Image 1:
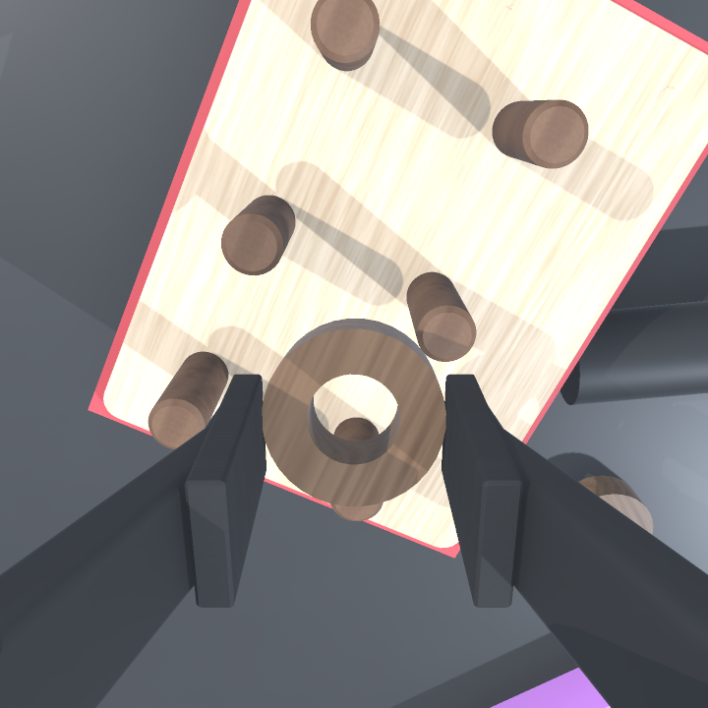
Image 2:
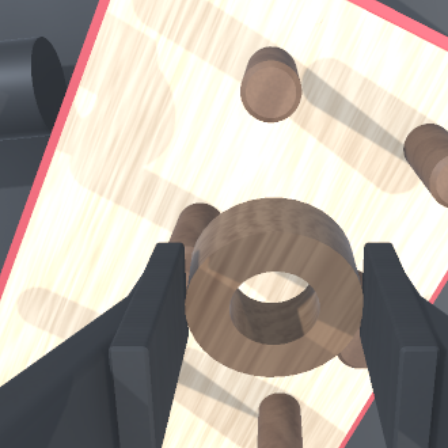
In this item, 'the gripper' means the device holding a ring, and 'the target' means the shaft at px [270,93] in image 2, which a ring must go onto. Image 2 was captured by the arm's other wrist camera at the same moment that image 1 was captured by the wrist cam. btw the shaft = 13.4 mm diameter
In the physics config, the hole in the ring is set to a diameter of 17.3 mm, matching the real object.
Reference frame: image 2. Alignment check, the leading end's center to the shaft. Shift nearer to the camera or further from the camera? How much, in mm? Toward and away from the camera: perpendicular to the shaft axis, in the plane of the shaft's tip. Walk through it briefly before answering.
Image 2: leading end at [272, 269], shaft at [270, 93]
Image 1: leading end at [355, 400], shaft at [356, 501]
Let g be the gap along the axis, d the offset away from image 2's camera, and s the offset to the right in image 2
s ≈ 0.8 mm
In image 2 it looks 36.2 mm out along the axis: 0.16 g + 0.99 d - 0.02 s = 36.2
In image 1 it looks -20.1 mm out along the axis: 0.54 g - 0.84 d - 0.02 s = -20.1
Solving: g = 15.8 mm, d = 34.0 mm
Final answer: nearer, 34.0 mm
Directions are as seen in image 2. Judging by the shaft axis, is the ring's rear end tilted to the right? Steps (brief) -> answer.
Leading end at [272, 269]
10 mm back along its center line: [274, 297]
If it were straight, that would be at [272, 290]
The difference has a component of 1.7 px to the right
At about 5.12 px/mm, that's 1.7 / 5.12 = 0.3 mm
Its rear end leans asin(0.3 / 10) = 2° that way, so its leading end points to the left
Final answer: yes
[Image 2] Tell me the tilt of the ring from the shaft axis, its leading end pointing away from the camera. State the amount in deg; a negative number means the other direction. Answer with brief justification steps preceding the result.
If it were straight, the ring would be seen about 24° from end-on
It's seen about 33° from end-on
Its rear end leans 33 - 24 = 9° further from the camera, so its leading end points nearer to the camera
Final answer: -9
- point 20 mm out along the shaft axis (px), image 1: [357, 551]
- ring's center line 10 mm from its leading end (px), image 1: [354, 414]
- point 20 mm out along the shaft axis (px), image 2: [270, 110]
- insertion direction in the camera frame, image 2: [0.00, -0.34, 0.94]
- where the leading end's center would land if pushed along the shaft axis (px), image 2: [272, 240]
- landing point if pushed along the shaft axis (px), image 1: [355, 371]
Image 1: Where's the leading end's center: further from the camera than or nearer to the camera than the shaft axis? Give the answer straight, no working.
nearer
